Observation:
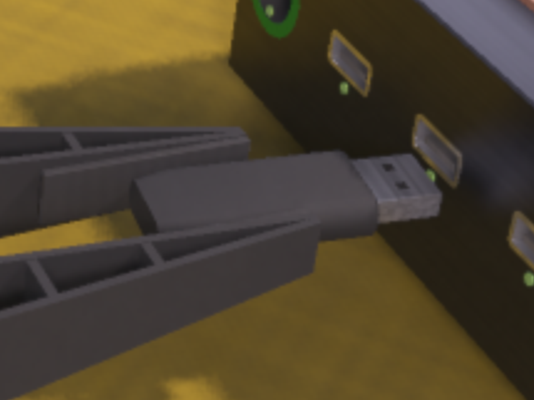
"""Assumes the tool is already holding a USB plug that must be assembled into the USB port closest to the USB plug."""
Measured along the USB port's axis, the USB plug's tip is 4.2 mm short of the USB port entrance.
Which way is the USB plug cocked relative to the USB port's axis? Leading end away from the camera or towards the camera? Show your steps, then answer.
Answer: If it were straight, the USB plug would be seen about 59° from end-on
It's seen about 64° from end-on
Its rear end leans 64 - 59 = 5° away from the camera, so its leading end points towards the camera
=> towards

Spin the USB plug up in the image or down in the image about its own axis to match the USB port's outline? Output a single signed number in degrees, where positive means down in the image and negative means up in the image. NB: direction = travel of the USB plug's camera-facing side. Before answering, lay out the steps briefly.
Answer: Across its leading end, its midline runs from (422, 195) to (427, 172)
Matched to the USB port, that would run from (422, 195) to (427, 172)
So it's rolled about 0°
=> 0

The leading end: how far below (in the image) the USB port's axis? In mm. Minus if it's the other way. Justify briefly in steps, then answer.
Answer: Leading end at (424, 184), USB port at (436, 150)
Gap along the axis ≈ 4.2 mm
Pushed straight in, it lands at (446, 180)
Its miss has a component of 31.4 px down in the image
Scale that way ≈ 6.1 px/mm
Offset = 31.4 / 6.1 = 5.1 mm
=> 5.1

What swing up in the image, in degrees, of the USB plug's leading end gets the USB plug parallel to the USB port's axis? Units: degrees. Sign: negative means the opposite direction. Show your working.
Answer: Leading end at (424, 184)
30 mm back along its center line: (253, 204)
If it were straight, that would be at (262, 214)
The difference has a component of 11.8 px up in the image
At about 6.36 px/mm, that's 11.8 / 6.36 = 1.9 mm
Its rear end leans asin(1.9 / 30) = 4° that way, so its leading end points down in the image
=> 4
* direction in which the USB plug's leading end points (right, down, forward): [0.95, -0.09, 0.29]
